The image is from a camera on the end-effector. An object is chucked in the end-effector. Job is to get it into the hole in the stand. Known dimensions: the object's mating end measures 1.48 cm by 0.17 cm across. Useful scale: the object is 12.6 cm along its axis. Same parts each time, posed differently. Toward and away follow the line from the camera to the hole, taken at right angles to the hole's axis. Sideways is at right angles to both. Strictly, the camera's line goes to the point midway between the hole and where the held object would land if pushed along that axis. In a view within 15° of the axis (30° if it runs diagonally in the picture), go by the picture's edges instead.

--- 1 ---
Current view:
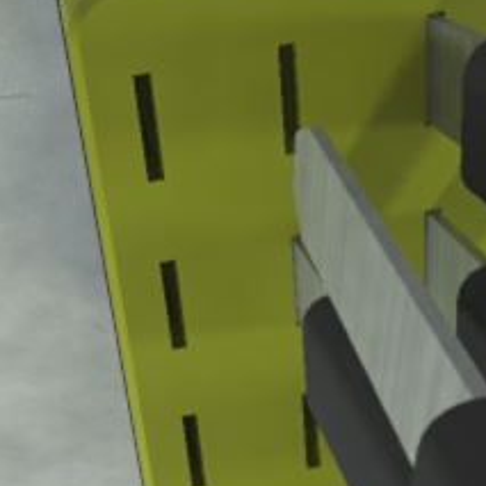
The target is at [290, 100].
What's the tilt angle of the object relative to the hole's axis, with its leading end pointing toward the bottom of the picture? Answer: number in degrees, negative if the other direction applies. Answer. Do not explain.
-8
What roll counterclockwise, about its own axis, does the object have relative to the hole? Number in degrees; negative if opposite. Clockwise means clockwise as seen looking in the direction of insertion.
-5
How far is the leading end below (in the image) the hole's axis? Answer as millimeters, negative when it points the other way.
+3.0

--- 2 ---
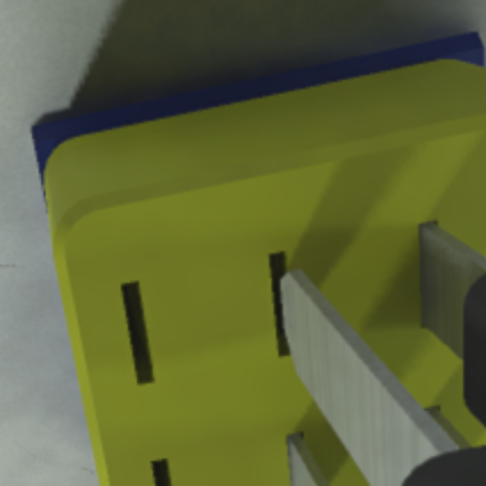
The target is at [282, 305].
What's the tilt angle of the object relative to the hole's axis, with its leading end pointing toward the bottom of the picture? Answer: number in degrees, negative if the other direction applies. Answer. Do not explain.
0
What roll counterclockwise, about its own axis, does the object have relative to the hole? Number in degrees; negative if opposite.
0
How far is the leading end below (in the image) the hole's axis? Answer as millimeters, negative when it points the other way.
0.0

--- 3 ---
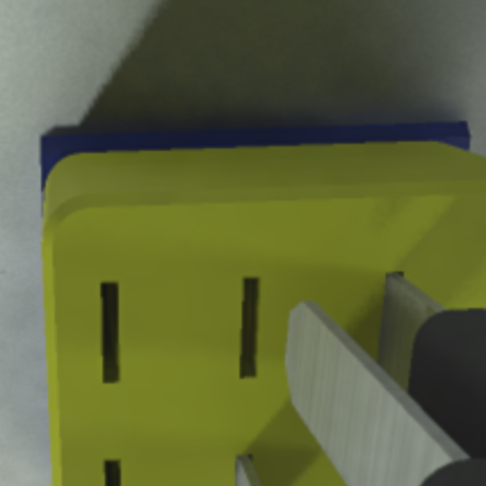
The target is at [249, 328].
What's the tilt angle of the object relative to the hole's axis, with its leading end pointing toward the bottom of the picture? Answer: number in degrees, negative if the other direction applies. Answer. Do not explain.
0
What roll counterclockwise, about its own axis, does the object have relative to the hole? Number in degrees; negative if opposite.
-2
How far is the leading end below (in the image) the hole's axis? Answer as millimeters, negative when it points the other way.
-0.3

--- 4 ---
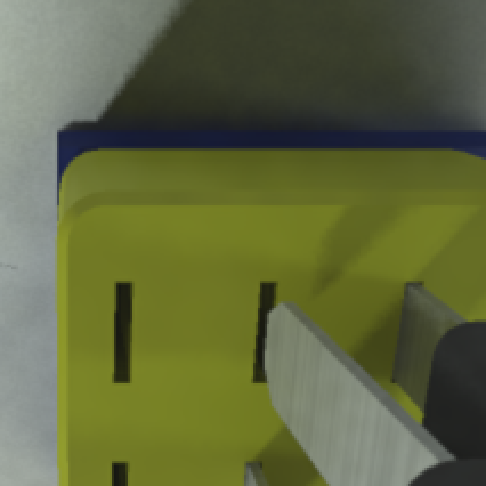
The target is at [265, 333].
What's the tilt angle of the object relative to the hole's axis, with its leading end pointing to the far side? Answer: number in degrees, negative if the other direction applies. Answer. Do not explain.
-2
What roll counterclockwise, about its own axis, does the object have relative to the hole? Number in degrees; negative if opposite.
0
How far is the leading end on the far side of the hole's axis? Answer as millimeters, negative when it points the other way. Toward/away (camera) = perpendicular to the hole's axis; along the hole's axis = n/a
0.0

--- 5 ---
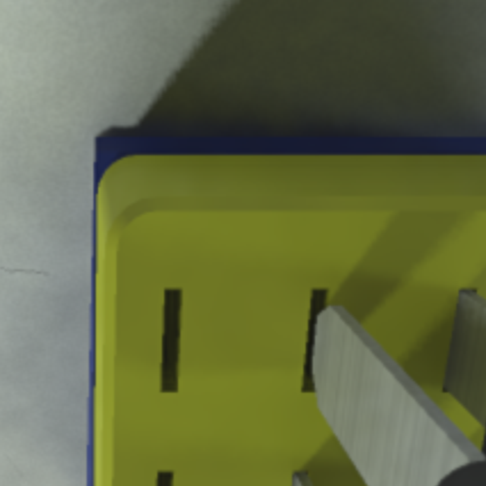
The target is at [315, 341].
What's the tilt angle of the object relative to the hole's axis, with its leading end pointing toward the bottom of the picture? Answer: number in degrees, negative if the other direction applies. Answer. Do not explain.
0
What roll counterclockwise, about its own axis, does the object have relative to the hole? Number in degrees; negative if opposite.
0
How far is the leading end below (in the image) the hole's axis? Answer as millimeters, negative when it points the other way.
0.0

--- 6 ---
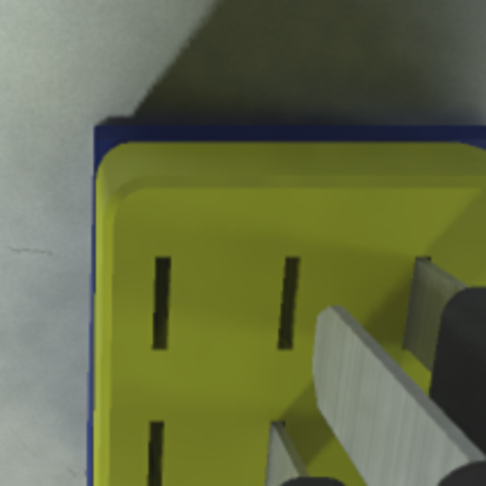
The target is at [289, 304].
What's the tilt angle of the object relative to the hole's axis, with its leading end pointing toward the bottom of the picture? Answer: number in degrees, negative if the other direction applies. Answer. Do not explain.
0
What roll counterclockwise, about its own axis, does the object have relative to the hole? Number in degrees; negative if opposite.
0
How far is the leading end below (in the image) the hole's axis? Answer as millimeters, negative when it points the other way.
0.0

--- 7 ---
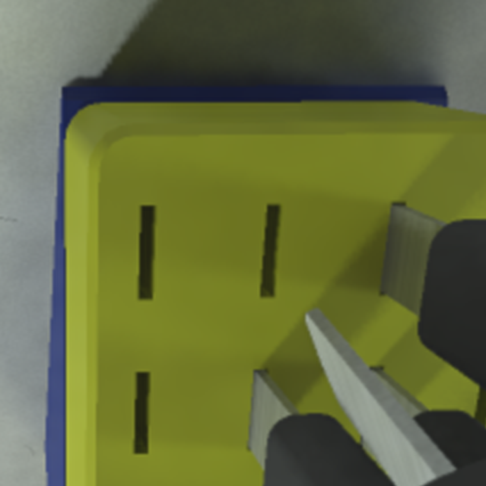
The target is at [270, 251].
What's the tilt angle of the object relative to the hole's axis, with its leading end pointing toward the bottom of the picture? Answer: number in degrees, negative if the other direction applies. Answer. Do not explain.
0
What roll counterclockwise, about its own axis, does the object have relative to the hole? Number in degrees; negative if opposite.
+25
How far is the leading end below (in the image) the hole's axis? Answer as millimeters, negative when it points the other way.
+7.4

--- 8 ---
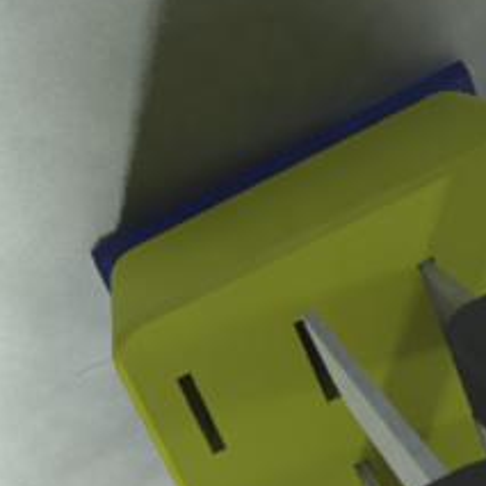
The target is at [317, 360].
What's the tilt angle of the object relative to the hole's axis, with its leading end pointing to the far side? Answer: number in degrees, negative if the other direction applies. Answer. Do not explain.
0
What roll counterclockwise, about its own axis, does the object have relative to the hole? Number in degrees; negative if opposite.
+3
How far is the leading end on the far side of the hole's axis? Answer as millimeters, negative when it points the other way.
-10.1
